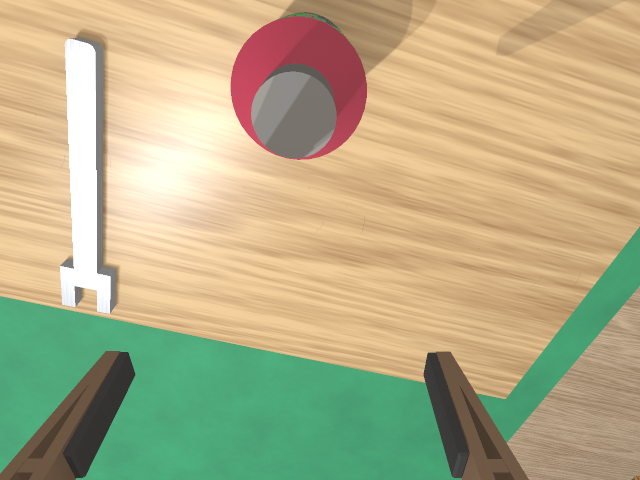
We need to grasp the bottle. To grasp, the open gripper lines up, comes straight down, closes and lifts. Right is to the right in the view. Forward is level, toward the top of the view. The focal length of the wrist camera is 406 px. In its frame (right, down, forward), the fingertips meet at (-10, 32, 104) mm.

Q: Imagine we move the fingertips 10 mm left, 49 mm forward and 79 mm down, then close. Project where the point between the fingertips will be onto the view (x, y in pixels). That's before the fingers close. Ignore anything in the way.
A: (262, 99)

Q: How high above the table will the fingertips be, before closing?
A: 112 mm

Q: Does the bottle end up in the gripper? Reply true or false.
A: true

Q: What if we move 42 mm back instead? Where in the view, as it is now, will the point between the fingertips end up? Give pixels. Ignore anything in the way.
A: (286, 459)

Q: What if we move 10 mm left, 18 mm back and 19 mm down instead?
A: (256, 356)

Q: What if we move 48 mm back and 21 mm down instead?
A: (290, 413)

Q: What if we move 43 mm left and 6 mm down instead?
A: (120, 346)

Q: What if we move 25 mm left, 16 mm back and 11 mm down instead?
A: (199, 372)

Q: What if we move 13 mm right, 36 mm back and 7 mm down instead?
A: (328, 424)

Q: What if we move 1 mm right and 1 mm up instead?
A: (281, 365)
